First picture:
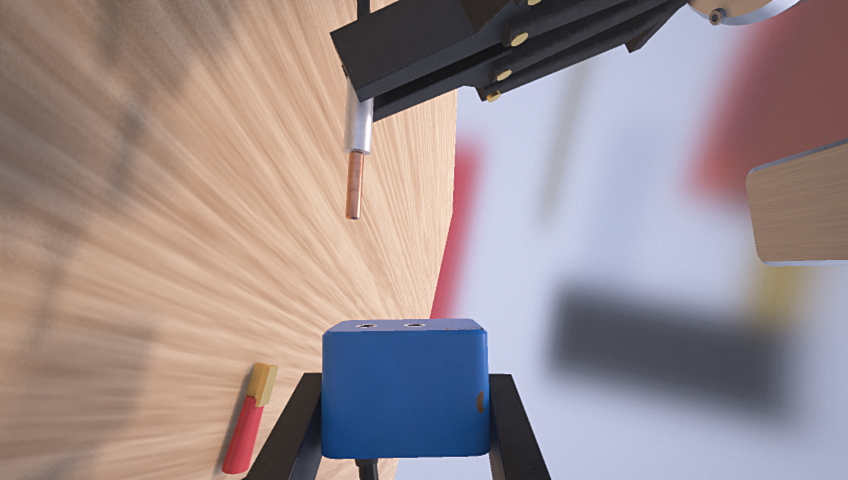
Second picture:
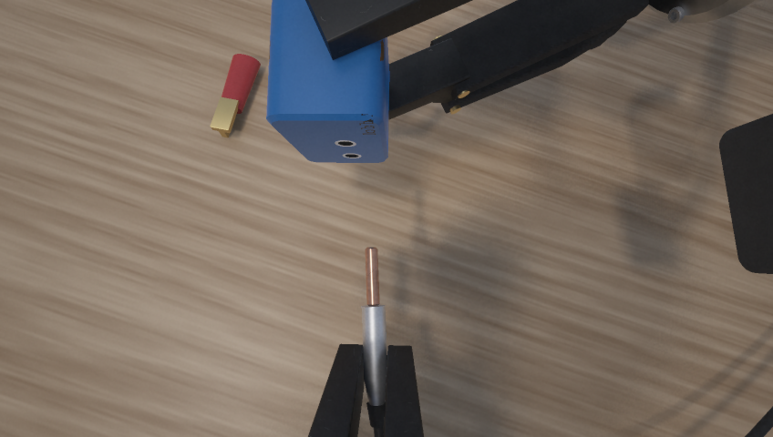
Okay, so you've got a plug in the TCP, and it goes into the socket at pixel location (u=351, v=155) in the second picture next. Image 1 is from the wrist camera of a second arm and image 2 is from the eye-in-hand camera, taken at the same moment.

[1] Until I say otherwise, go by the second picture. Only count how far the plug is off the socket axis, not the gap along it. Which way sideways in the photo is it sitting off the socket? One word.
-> right

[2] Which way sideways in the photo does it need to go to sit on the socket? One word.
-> left

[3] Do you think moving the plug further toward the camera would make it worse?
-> No

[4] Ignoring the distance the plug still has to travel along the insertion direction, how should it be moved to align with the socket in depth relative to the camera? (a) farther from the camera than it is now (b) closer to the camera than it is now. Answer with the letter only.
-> b

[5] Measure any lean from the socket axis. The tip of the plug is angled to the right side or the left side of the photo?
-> It is angled to the left side.

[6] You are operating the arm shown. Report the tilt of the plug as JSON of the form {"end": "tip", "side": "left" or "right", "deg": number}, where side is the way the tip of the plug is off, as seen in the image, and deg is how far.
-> {"end": "tip", "side": "left", "deg": 3}

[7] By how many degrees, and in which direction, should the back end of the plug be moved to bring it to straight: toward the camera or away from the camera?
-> 4°, away from the camera
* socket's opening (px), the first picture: (366, 326)
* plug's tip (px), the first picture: (352, 219)
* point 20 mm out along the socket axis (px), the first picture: (366, 253)
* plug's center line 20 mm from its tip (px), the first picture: (357, 144)
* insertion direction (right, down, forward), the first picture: [0.01, 1.00, -0.09]
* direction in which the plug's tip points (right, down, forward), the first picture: [-0.05, 1.00, -0.03]
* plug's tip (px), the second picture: (371, 247)
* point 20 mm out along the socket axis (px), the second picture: (350, 219)
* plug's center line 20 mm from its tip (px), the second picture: (373, 312)
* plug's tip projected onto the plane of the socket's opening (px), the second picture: (373, 158)
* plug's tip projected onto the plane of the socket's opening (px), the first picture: (352, 329)
